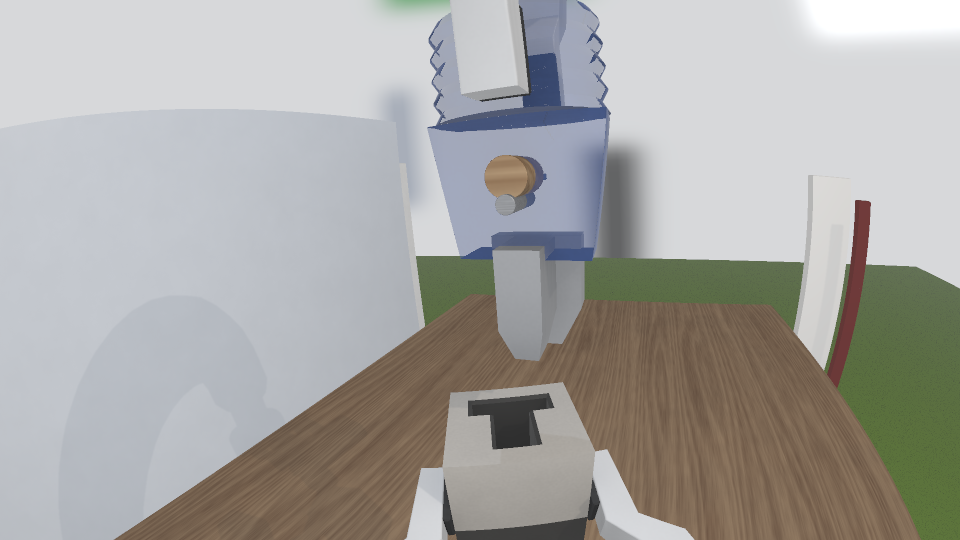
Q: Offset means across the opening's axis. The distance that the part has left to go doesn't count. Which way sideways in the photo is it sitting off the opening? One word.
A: right

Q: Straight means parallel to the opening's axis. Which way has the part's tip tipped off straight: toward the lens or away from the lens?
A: Away from the lens, by 4°.

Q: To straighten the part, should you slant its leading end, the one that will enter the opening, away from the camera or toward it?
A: toward

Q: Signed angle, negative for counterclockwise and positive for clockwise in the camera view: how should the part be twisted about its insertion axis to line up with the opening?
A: -24°

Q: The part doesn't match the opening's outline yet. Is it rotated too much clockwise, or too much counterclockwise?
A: It's rotated too much clockwise.

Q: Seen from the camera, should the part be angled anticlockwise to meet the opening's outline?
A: Yes
